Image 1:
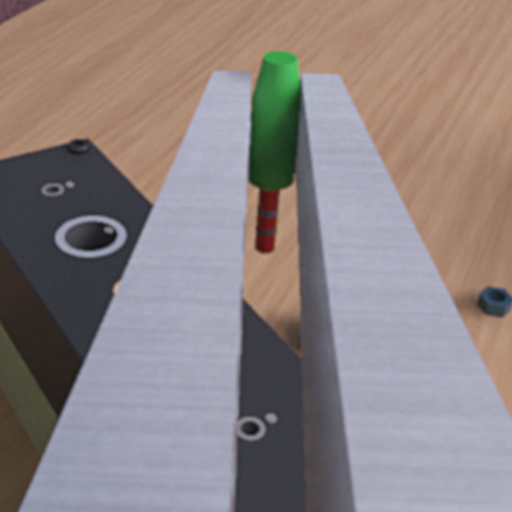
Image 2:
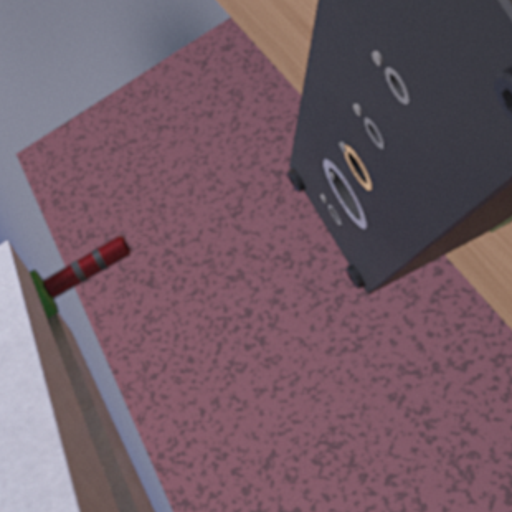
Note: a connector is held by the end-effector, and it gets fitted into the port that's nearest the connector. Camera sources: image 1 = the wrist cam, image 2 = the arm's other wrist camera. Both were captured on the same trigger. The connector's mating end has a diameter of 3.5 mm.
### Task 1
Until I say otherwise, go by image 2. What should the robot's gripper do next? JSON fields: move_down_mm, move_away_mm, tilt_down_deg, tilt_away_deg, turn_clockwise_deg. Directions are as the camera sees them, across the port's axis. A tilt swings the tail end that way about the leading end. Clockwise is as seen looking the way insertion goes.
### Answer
{"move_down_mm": 0.0, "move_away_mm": 0.0, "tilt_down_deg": 0, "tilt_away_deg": 0, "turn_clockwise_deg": 0}
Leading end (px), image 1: (264, 250)
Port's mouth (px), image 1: (250, 428)
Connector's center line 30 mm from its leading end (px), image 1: (278, 85)
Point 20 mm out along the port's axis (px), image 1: (256, 348)
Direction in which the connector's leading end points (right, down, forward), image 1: [-0.05, 0.85, 0.52]
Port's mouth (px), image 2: (397, 85)
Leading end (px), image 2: (127, 243)
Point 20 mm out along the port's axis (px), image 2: (261, 164)
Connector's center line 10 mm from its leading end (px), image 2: (69, 277)
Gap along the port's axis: 0.0416 m
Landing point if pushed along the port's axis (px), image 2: (397, 85)
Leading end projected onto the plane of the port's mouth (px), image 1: (250, 428)
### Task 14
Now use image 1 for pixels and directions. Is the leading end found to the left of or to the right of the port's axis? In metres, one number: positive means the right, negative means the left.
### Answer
0.0000
